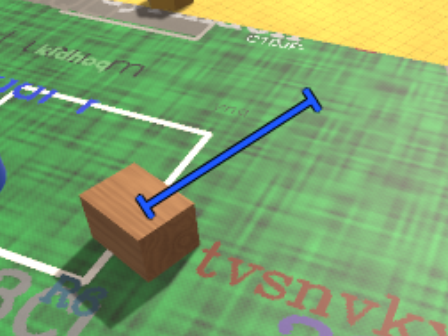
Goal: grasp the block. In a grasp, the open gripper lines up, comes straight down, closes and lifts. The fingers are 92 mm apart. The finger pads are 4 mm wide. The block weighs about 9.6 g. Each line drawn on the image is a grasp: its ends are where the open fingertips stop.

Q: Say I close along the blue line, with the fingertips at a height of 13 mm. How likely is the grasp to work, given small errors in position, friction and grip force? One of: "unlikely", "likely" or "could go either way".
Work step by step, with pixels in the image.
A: Open fingertips: (145, 206) and (312, 100)
Way in: a finger hits the block at (144, 193).
Answer: unlikely
